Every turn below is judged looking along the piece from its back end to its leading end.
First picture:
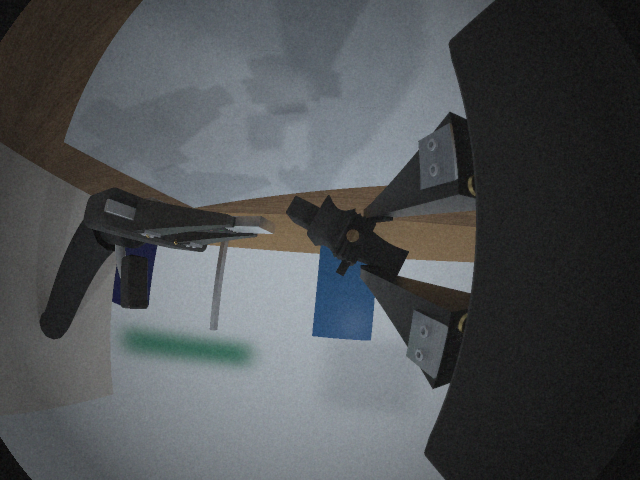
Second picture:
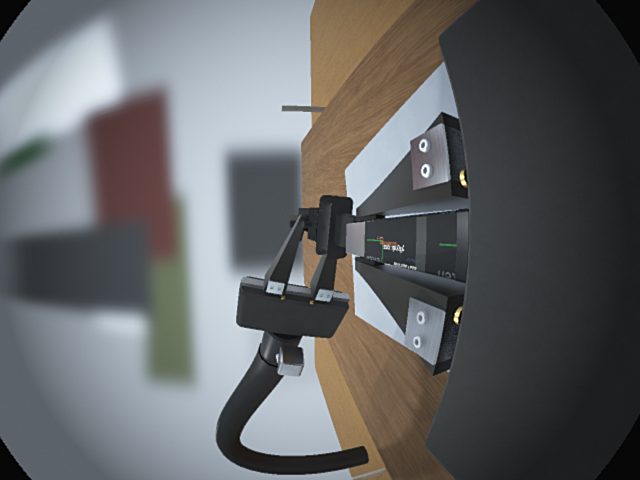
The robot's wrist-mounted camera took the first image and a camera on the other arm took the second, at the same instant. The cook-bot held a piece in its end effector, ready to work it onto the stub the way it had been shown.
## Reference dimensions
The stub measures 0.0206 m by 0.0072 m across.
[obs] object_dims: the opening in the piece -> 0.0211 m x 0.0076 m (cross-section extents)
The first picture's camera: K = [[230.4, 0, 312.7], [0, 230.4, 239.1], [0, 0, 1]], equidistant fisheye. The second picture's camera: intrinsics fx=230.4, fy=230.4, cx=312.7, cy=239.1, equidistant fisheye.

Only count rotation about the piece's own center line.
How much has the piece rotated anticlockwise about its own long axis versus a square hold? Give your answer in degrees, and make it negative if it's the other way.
-11
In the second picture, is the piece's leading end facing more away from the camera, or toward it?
toward
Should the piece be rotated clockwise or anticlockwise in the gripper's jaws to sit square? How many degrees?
anticlockwise, 11 deg
